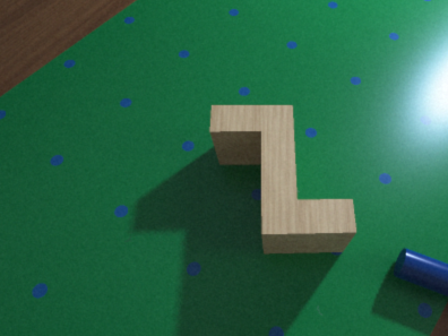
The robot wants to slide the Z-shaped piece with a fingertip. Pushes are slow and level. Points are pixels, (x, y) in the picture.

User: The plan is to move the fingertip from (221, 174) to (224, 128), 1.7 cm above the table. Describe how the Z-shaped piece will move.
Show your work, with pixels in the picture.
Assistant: In the picture, it goes mostly up.
The center of mass is at (278, 179).
The push's line passes left of the center of mass.
Pushing up, left of the center of mass, turns it clockwise.
Answer: It slides, and turns clockwise by about 20° (seen from above).
